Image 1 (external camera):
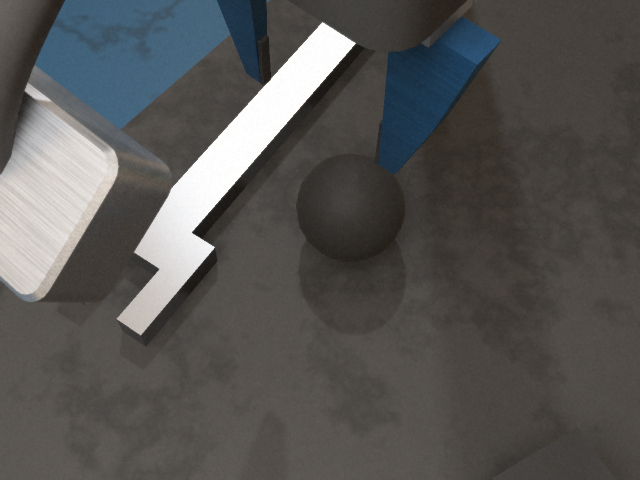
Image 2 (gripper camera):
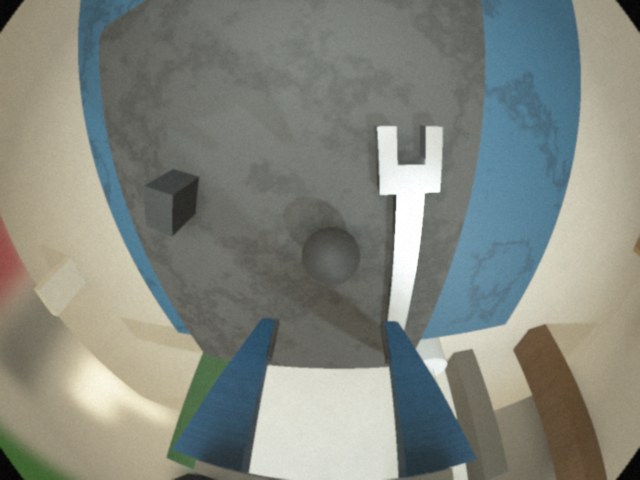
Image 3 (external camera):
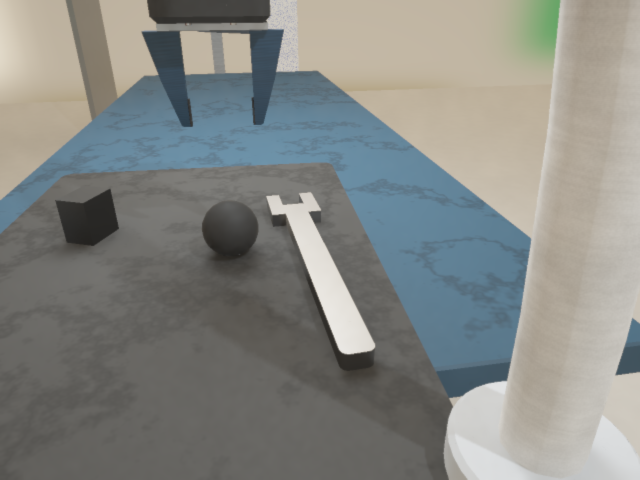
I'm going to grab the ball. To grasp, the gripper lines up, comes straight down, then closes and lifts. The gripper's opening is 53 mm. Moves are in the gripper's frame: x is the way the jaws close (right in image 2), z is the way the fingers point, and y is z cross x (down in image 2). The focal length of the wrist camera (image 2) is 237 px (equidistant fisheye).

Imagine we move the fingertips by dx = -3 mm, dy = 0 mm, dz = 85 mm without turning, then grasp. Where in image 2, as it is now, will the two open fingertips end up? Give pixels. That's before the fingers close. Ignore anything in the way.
(294, 235) and (360, 236)

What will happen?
A finger catches its edge, and pushes it aside.

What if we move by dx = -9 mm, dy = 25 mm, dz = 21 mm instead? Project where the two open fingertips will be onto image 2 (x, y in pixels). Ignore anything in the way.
(276, 317) and (356, 320)

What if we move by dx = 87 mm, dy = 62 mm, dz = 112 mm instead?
(387, 274) and (433, 273)

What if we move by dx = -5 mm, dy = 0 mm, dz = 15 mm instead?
(274, 299) and (367, 301)

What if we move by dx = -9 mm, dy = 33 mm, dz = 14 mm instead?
(275, 333) and (355, 336)

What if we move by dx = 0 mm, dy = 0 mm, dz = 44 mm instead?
(291, 268) and (371, 270)

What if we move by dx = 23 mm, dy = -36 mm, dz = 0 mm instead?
(323, 270) and (442, 270)

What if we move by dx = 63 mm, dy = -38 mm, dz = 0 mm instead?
(416, 267) and (507, 264)

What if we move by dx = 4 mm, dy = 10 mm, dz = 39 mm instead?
(297, 285) and (376, 286)
